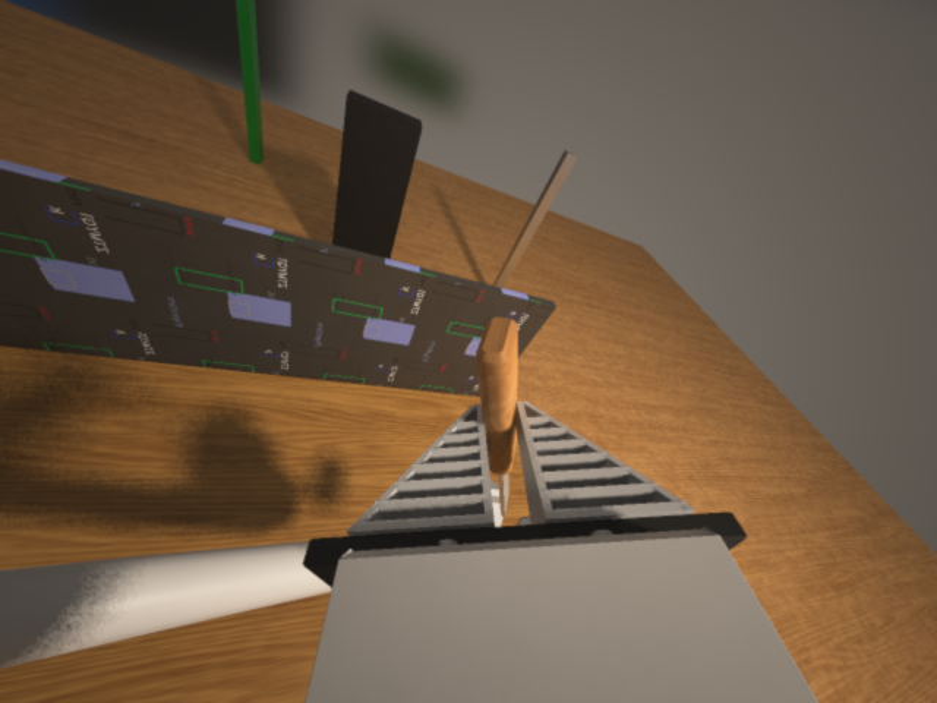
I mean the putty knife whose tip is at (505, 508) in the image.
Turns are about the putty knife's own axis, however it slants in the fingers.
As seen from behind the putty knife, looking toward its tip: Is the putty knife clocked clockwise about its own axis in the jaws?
yes

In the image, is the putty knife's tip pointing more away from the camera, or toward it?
away

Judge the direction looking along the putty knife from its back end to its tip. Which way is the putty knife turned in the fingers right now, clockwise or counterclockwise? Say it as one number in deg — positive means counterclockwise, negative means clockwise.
-17
